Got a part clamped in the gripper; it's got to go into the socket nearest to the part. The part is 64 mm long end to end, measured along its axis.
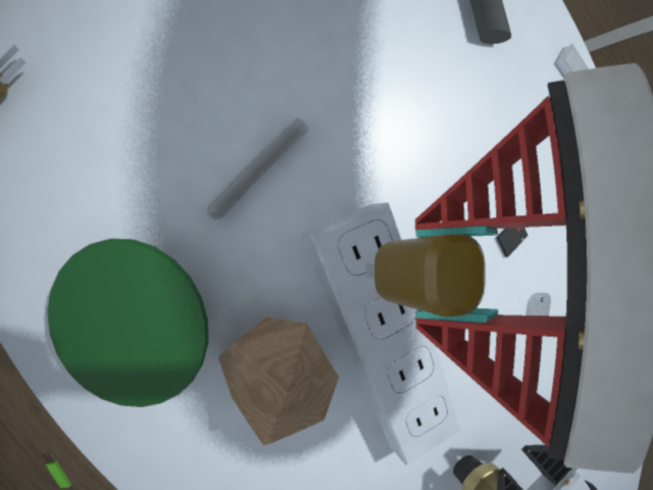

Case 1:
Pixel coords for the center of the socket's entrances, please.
(367, 247)
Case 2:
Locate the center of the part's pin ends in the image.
(380, 269)
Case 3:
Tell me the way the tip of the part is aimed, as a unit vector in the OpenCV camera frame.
[-0.25, 0.03, 0.97]
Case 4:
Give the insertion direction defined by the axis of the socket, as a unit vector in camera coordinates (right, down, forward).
[-0.29, -0.07, 0.95]
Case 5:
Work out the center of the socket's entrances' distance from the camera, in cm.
17.8 cm
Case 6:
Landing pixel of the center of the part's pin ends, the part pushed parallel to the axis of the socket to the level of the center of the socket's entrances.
(367, 265)
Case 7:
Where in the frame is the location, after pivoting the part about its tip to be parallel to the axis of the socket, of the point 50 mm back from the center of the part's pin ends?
(442, 289)
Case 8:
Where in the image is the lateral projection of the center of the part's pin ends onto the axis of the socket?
(381, 250)
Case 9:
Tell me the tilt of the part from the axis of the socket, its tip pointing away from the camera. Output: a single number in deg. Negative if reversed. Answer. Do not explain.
4
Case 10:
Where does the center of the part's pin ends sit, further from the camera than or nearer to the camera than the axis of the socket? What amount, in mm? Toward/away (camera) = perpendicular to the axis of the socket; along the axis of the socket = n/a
further, 2.3 mm
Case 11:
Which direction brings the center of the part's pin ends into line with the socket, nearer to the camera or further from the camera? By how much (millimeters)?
nearer, 2.3 mm
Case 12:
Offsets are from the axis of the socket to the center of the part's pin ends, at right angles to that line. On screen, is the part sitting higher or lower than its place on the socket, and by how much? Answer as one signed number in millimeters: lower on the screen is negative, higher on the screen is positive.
-8.8 mm
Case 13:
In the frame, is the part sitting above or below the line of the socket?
Below
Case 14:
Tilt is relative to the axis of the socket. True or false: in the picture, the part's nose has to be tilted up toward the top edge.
True
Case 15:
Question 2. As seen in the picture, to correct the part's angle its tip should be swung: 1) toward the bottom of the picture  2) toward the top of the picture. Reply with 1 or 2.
2
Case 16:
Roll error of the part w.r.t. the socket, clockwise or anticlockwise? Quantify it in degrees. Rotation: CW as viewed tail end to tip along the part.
clockwise, 23°
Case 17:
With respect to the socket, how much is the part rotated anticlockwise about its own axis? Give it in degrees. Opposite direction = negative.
-23
